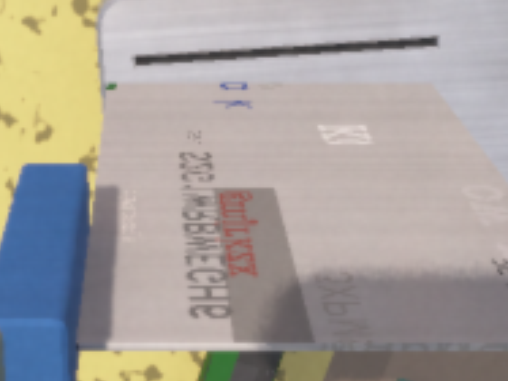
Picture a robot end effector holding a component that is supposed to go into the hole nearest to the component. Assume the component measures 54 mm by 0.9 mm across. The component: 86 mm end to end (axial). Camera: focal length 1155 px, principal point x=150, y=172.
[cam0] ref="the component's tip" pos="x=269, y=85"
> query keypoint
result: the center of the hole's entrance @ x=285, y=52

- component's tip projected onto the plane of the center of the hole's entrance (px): x=259, y=61

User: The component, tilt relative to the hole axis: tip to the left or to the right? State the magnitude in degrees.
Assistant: 0 degrees
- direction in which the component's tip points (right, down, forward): [0.00, -0.37, 0.93]
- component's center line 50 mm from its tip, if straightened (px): x=309, y=182
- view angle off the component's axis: 18 degrees
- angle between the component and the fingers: 0 degrees

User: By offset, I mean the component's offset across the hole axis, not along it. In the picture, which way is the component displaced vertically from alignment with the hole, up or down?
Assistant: Down

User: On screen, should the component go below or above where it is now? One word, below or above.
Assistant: above

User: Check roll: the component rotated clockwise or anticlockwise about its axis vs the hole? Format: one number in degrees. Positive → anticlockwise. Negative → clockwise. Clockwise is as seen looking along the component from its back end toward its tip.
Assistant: -4

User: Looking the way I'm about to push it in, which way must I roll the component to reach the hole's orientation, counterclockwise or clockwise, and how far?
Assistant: Counterclockwise, 4°.

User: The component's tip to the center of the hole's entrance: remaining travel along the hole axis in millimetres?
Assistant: Can't tell exactly from nearly end-on: about 7 to 29 mm. A side view would help.
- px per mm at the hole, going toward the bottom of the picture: 5.4

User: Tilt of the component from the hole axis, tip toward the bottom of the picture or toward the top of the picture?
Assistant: up
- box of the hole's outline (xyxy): [139, 38, 433, 65]
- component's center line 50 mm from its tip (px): x=306, y=202
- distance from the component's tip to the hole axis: 5 mm
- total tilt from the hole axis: 3 degrees
